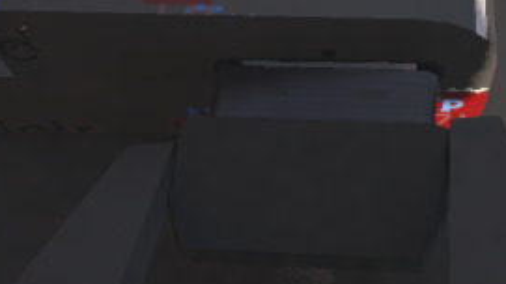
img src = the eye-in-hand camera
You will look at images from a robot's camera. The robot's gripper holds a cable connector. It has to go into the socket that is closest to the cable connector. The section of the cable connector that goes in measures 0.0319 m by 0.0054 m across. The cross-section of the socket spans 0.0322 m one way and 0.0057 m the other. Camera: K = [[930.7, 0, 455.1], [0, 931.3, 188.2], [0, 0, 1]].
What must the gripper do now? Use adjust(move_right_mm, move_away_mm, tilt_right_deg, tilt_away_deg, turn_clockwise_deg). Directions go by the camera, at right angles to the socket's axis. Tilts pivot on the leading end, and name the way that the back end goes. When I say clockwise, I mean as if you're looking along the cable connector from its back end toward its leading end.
adjust(0.3, 4.6, 6, 0, 10)
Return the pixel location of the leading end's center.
[327, 75]
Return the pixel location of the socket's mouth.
[330, 70]
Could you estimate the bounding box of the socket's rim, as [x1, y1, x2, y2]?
[218, 60, 437, 80]
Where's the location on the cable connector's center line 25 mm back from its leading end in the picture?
[305, 243]
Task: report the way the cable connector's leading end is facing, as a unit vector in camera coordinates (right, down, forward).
[0.07, -0.93, 0.35]
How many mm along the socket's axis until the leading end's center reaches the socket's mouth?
3.2 mm
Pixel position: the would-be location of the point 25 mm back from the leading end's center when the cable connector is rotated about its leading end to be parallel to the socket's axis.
[324, 244]
